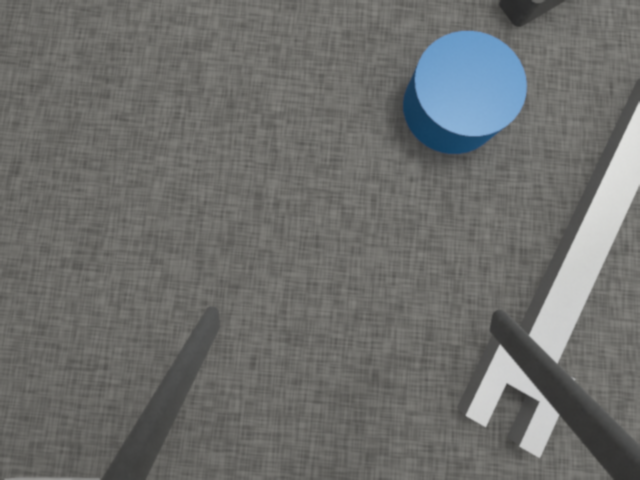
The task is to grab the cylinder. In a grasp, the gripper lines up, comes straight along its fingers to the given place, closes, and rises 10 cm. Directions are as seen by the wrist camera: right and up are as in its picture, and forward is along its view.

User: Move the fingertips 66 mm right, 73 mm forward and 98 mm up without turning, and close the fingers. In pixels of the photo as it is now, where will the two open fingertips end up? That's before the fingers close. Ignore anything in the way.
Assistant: [379, 108] and [543, 111]

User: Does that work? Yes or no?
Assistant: Yes

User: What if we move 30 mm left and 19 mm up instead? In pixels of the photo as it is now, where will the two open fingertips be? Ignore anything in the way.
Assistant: [130, 260] and [400, 263]

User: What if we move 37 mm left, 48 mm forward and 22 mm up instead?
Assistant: [172, 249] and [363, 251]

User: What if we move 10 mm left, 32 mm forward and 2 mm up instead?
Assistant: [218, 296] and [429, 299]

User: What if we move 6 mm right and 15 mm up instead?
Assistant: [236, 272] and [505, 276]

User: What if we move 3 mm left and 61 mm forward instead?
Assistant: [248, 290] and [424, 292]

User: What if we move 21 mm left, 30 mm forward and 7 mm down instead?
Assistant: [191, 318] and [405, 320]
